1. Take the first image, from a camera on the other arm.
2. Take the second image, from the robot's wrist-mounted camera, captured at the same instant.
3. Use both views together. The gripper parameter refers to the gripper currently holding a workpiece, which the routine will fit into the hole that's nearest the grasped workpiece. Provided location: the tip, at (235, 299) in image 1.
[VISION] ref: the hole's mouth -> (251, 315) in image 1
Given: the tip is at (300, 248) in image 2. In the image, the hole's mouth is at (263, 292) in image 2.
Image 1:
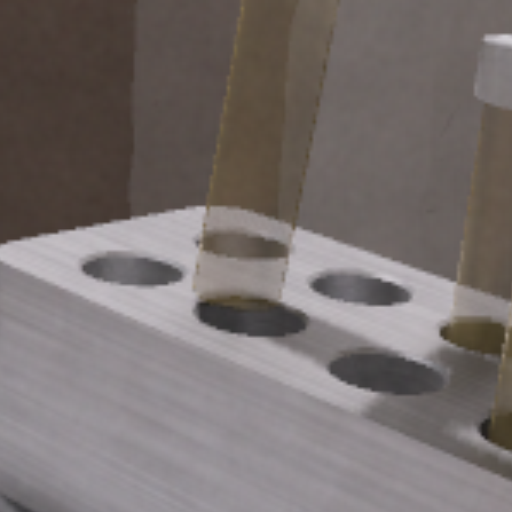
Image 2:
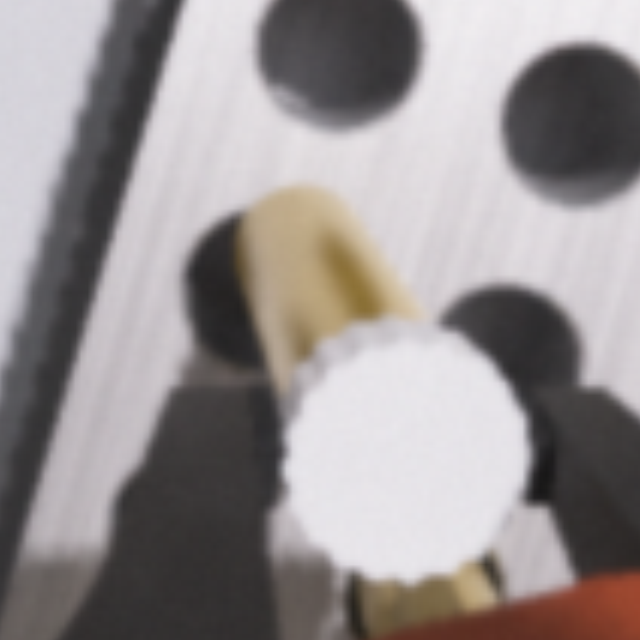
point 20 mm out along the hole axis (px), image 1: (263, 203)
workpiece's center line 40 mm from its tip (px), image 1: (277, 73)
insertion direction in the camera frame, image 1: [-0.09, 0.92, 0.39]
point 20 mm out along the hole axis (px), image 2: (269, 318)
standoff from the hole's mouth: 0.7 mm
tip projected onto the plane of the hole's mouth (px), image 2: (300, 247)
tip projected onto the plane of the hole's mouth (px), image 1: (235, 302)

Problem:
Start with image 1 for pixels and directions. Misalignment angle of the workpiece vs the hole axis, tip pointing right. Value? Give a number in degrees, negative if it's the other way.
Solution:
-4

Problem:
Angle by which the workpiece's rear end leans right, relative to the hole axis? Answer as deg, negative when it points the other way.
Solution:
+4

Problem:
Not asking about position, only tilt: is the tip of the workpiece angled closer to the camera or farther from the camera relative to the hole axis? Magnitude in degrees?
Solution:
closer, 1°

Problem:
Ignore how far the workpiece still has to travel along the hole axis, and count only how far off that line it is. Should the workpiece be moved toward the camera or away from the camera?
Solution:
toward the camera

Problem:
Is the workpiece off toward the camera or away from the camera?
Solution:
away from the camera

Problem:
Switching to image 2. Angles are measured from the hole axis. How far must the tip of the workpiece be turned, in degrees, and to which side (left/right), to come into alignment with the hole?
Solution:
3 degrees, right

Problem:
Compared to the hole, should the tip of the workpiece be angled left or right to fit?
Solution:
Right.
